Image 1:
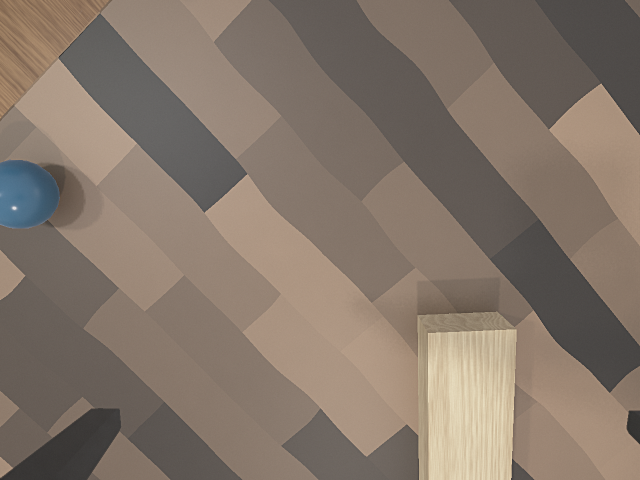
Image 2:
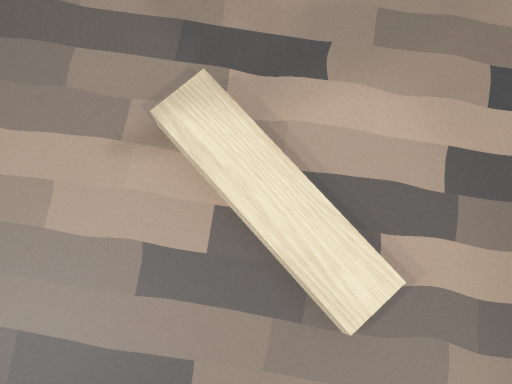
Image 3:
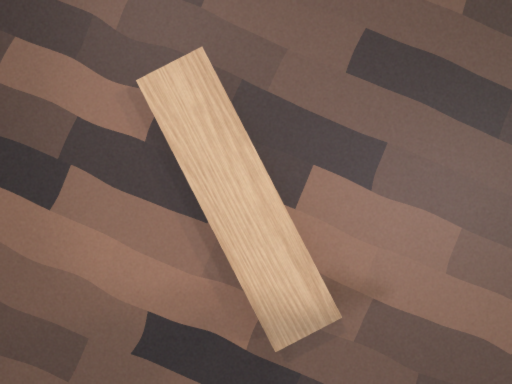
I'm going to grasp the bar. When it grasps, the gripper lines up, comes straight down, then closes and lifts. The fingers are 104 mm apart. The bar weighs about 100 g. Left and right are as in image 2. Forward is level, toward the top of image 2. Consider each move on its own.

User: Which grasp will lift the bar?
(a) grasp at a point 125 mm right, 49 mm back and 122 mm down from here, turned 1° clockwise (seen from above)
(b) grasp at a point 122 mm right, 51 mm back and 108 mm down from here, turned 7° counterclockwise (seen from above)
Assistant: (a)

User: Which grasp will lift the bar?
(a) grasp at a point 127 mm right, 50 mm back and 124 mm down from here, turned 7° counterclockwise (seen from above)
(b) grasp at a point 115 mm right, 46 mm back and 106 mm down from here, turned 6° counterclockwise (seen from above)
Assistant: (a)

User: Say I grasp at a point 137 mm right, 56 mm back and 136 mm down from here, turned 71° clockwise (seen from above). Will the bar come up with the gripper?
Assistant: No.

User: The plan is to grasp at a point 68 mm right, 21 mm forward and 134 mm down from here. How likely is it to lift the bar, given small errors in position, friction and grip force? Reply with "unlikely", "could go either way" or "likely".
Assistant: could go either way

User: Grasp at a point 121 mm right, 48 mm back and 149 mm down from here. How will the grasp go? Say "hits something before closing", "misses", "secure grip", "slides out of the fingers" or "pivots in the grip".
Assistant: hits something before closing
